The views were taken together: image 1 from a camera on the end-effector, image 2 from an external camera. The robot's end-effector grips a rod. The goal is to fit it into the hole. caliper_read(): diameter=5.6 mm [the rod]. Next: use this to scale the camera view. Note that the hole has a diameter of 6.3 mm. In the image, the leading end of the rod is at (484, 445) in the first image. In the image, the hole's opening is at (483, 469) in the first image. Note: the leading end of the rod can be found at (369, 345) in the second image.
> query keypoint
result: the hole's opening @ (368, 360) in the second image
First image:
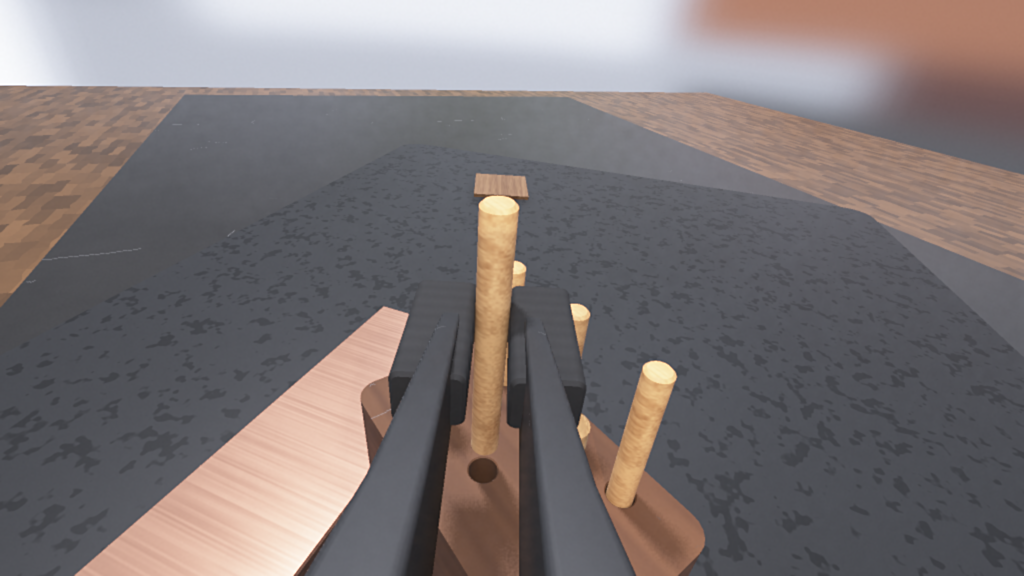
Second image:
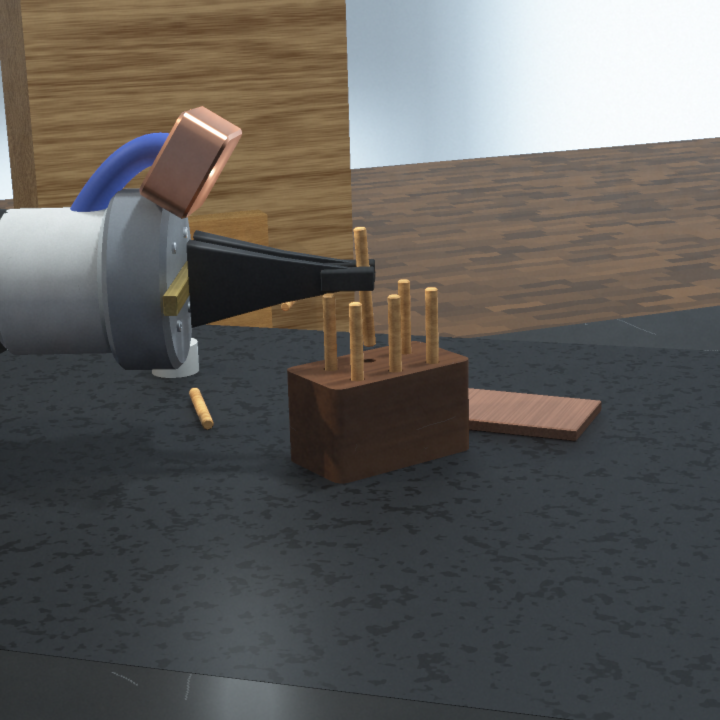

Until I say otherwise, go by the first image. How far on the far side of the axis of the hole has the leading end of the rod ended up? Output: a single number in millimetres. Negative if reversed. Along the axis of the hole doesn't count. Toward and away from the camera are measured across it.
1
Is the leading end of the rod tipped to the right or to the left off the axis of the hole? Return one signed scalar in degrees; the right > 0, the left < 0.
0.1
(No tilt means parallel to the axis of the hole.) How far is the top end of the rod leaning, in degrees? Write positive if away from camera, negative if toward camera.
-3.2°
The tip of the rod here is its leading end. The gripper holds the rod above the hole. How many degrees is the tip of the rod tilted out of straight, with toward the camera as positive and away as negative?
-3.2°
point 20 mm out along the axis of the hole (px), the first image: (487, 402)
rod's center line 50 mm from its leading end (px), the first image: (497, 228)
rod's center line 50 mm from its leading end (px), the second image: (360, 237)
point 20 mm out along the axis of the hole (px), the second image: (367, 317)
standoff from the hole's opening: 7 mm
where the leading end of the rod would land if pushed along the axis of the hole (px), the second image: (370, 360)
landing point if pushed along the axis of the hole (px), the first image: (483, 467)
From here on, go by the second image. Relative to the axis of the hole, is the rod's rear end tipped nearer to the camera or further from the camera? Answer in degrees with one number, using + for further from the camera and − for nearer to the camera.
0.2
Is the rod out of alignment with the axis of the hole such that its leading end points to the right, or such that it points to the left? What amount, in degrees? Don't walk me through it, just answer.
right, 3.2°
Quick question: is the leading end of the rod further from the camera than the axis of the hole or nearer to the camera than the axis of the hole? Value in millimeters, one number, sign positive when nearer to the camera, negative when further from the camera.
0
